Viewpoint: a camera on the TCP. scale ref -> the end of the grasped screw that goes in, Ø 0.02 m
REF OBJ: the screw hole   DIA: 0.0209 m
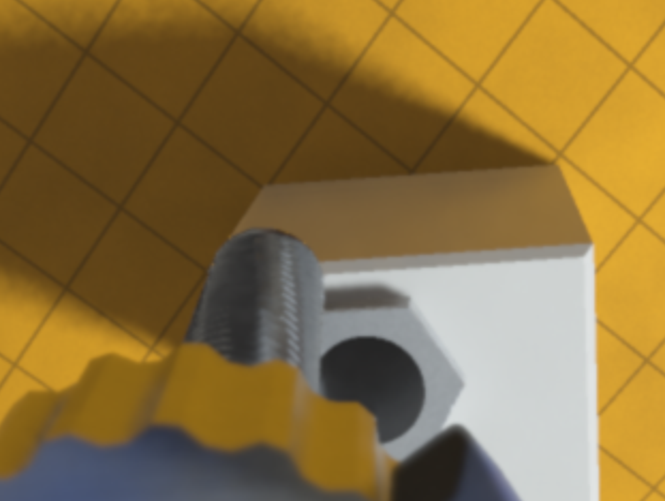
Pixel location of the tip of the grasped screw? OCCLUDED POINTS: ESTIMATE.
x=267, y=283
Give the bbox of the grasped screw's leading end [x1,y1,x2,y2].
[214, 230, 320, 334]
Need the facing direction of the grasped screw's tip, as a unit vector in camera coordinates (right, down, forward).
[-0.06, -0.44, 0.89]
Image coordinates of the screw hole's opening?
x=367, y=391
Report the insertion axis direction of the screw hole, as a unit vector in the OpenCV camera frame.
[0.00, -0.43, 0.90]
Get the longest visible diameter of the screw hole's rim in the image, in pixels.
116 px
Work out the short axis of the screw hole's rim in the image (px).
109 px
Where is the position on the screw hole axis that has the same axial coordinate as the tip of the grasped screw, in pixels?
x=366, y=399
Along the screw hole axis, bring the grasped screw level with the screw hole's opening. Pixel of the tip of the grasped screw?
x=270, y=277
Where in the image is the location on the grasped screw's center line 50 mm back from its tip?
x=245, y=380
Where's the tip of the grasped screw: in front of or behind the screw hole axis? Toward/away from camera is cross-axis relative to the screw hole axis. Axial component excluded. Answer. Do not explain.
in front
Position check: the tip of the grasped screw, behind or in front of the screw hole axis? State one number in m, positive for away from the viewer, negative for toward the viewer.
-0.015
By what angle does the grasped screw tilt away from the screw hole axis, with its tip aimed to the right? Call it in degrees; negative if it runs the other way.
-4
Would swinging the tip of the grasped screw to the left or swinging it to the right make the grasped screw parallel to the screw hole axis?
right
